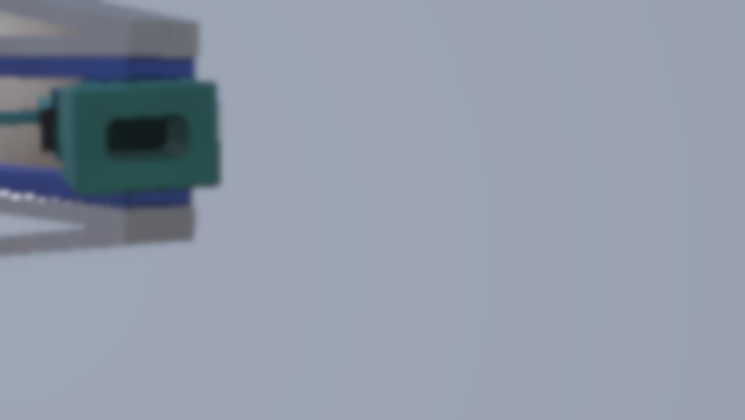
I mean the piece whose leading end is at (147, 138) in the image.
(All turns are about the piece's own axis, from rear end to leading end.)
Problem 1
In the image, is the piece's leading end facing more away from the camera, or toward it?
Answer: Toward
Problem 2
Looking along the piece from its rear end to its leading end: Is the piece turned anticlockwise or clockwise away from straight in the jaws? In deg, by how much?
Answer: 4° clockwise
